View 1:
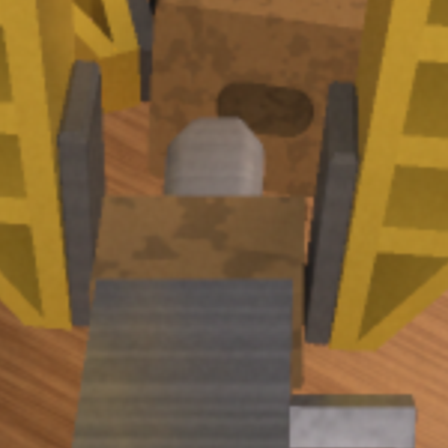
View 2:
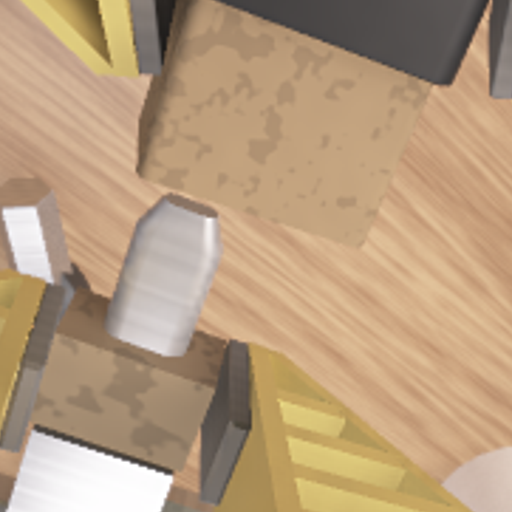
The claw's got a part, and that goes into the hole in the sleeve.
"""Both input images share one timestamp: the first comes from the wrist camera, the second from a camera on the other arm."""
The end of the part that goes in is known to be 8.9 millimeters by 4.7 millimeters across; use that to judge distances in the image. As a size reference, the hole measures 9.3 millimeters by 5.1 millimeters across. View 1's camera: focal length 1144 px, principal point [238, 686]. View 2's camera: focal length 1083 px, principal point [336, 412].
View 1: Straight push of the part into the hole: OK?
No. Tilt the part's rear end 2° toward the camera, pivoting on its tip. Turn it 9° clockwise, as seen from its rear end. Move the part 4 mm right. Then guide it straight in.
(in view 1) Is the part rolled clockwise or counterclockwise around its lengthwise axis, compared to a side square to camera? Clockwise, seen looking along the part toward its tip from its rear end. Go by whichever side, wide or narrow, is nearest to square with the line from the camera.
counterclockwise
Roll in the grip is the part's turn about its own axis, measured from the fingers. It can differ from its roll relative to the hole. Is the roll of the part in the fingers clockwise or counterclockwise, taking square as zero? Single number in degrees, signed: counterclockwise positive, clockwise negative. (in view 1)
6
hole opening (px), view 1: [264, 110]
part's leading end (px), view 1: [217, 131]
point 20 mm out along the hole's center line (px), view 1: [258, 250]
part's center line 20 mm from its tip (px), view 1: [205, 284]
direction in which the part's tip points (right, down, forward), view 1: [0.05, -0.88, 0.47]
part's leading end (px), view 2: [191, 205]
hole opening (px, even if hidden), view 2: [247, 180]
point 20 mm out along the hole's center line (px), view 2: [184, 353]
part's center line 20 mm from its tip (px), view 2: [133, 371]
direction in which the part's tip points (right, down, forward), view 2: [0.38, -0.78, -0.49]
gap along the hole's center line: 4 mm
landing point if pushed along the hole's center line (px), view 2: [205, 166]
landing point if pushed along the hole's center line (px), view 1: [219, 104]
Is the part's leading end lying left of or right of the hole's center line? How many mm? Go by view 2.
left, 4 mm
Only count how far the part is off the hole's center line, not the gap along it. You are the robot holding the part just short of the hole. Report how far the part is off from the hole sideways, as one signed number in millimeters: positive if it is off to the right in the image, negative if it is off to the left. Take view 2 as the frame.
-4 mm
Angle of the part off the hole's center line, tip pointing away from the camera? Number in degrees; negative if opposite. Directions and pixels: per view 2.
-2
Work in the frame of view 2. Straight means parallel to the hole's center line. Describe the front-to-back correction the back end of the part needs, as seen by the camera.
Leaning toward the camera
